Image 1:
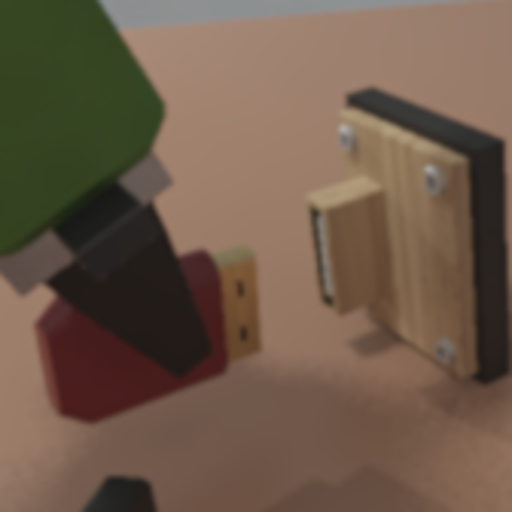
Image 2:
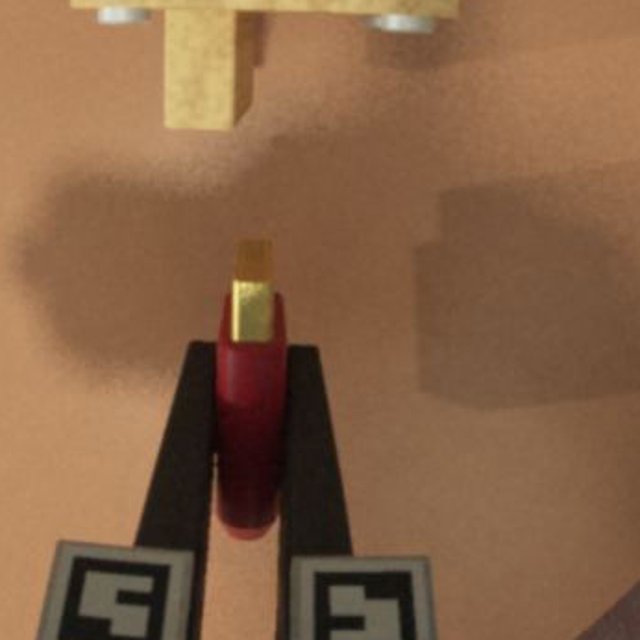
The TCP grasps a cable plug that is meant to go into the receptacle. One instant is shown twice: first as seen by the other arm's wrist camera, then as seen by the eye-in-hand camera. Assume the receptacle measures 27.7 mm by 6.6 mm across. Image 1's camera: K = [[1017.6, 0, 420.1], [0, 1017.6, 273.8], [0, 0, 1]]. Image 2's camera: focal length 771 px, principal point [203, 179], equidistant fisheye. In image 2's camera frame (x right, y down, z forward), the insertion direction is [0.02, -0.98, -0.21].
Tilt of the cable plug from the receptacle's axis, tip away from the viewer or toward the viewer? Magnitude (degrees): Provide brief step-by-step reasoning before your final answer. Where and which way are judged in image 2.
Tip at [254, 258]
30 mm back along its center line: [250, 421]
If it were straight, that would be at [248, 416]
The difference has a component of 4.8 px toward the viewer
At about 2.76 px/mm, that's 4.8 / 2.76 = 1.7 mm
Its tail end leans asin(1.7 / 30) = 3° that way, so its tip points away from the viewer
Final answer: Away, 3°

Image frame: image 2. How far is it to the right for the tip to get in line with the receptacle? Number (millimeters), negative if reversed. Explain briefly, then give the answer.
Tip at [254, 258], receptacle at [213, 115]
Gap along the axis ≈ 23.3 mm
Pushed straight in, it lands at [259, 118]
Its miss has a component of 46.0 px to the right
Scale that way ≈ 6.25 px/mm
Offset = 46.0 / 6.25 = 7.4 mm
Final answer: -7.4

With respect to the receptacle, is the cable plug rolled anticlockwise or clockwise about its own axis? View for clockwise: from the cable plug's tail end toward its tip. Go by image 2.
Clockwise

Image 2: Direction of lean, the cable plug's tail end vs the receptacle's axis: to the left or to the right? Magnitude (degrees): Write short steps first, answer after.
Tip at [254, 258]
30 mm back along its center line: [250, 421]
If it were straight, that would be at [248, 416]
The difference has a component of 2.6 px to the right
At about 5.62 px/mm, that's 2.6 / 5.62 = 0.5 mm
Its tail end leans asin(0.5 / 30) = 1° that way, so its tip points to the left
Final answer: Right, 1°
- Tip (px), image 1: [252, 298]
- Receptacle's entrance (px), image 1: [321, 258]
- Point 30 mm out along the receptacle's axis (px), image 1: [213, 299]
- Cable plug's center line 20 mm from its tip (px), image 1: [173, 326]
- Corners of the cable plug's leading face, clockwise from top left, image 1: [242, 241], [256, 253], [262, 353], [249, 341]
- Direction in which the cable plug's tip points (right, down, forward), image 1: [0.79, -0.29, 0.54]
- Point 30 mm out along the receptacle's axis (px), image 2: [209, 291]
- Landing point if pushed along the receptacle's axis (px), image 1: [337, 265]
